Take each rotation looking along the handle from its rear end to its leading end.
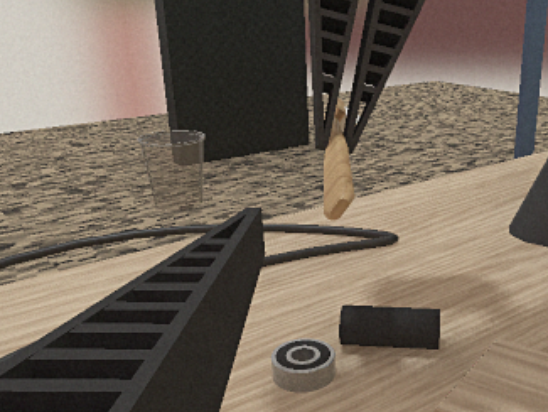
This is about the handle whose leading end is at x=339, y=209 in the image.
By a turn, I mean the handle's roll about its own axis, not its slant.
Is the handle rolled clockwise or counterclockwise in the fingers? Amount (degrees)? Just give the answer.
Counterclockwise, 21.7°

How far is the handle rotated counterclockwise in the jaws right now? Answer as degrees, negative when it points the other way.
21.7
